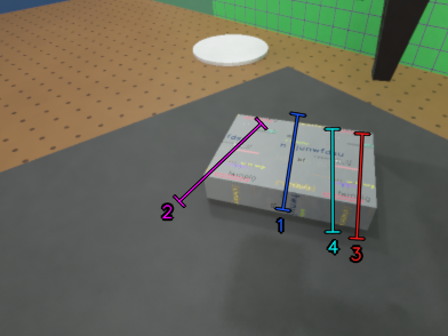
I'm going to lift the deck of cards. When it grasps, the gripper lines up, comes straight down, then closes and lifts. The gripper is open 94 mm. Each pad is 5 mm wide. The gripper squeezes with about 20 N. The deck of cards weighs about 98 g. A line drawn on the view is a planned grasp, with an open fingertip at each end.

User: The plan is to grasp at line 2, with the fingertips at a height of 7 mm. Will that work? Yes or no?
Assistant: No
